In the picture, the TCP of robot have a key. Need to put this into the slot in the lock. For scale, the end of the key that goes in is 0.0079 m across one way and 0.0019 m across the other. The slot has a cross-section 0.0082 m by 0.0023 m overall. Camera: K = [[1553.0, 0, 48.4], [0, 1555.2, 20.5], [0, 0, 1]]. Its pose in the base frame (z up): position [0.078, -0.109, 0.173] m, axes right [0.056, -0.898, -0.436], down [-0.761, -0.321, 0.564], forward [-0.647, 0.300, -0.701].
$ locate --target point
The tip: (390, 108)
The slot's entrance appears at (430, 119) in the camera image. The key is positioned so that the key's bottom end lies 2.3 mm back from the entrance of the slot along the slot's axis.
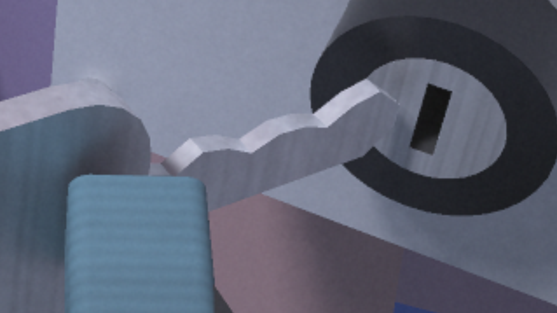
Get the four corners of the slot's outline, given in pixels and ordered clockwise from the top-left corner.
(427, 82), (452, 91), (432, 155), (409, 147)
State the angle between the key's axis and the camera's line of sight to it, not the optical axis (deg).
53°
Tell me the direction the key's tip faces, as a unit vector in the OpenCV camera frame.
[0.87, -0.24, 0.43]
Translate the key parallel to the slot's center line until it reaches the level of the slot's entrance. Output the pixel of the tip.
(397, 93)
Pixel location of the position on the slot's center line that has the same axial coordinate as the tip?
(423, 135)
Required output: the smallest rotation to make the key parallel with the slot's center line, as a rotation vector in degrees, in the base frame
[35, -3, 0]
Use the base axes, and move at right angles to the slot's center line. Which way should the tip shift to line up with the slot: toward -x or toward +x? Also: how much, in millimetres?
-x, 1.7 mm
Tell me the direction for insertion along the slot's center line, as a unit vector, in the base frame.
[0.00, 0.00, -1.00]
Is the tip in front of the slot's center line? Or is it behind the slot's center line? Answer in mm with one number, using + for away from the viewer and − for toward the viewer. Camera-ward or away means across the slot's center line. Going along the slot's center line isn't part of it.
-1.4
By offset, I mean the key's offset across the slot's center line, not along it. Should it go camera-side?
No.
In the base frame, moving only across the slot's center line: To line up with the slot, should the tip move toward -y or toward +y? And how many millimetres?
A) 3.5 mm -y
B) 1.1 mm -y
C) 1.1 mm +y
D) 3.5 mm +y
A
